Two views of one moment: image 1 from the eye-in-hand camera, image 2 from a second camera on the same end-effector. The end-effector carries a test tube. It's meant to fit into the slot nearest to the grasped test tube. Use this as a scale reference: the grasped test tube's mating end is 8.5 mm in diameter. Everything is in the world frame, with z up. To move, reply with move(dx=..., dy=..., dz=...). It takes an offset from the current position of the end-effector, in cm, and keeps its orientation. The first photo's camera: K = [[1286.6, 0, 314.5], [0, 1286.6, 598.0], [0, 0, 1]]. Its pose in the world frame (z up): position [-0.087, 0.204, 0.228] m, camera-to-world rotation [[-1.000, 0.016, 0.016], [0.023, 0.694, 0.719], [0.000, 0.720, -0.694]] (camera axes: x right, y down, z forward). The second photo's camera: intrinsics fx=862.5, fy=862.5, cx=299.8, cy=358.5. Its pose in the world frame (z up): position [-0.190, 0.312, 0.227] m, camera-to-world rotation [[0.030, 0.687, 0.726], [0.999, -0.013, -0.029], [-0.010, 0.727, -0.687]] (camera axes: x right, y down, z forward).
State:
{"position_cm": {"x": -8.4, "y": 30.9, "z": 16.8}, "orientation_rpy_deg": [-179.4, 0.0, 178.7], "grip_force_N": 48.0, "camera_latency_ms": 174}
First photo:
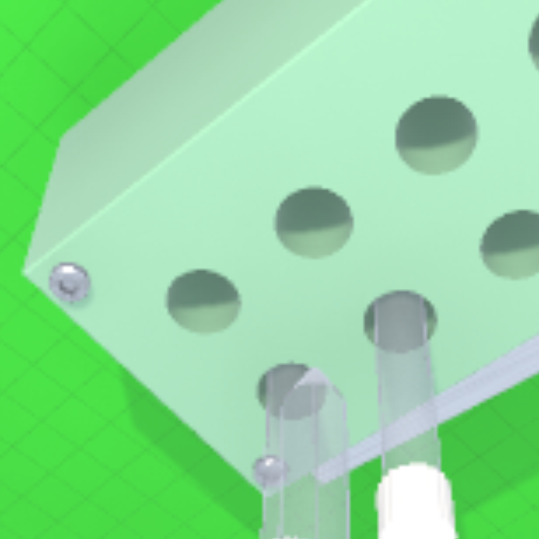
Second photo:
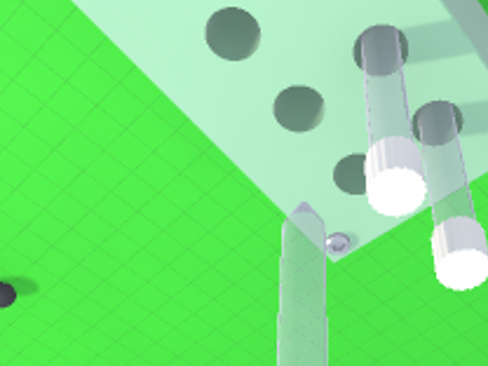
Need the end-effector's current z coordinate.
16.8
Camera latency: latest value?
174 ms
